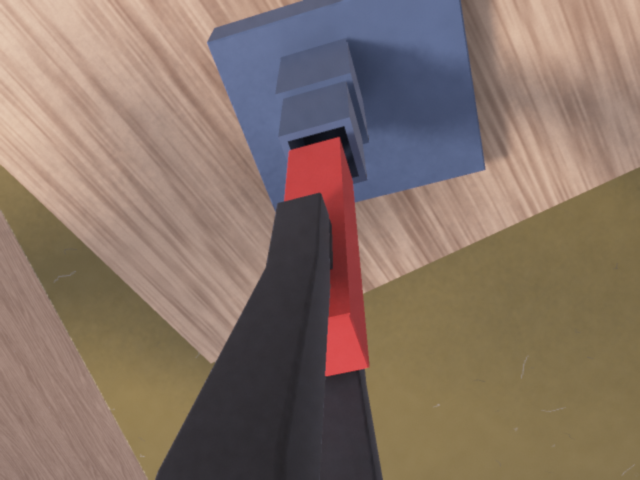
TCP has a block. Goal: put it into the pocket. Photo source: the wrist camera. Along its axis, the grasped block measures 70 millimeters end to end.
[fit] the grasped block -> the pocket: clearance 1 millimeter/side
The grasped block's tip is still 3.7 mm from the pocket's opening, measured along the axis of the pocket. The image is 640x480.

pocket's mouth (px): (324, 159)
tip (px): (321, 165)
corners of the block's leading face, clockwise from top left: (288, 150), (339, 136), (352, 180), (304, 193)
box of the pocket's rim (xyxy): [287, 125, 359, 190]
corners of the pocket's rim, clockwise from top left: (287, 141), (344, 125), (359, 176), (305, 190)
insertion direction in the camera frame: [0.00, -0.58, 0.81]
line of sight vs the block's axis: 28.5 degrees
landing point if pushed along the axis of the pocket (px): (321, 159)
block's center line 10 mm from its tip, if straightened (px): (321, 184)
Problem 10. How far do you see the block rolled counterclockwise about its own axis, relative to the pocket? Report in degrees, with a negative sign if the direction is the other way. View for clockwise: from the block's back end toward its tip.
0.0
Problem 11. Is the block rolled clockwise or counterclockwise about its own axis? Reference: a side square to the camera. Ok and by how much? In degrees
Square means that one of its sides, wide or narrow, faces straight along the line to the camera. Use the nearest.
counterclockwise, 16.2 degrees
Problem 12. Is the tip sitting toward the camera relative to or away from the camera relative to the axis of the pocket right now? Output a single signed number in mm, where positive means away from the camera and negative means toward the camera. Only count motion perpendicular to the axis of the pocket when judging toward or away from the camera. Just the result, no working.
0.1
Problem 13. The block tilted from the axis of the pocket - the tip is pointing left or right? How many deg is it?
right, 0.1 degrees
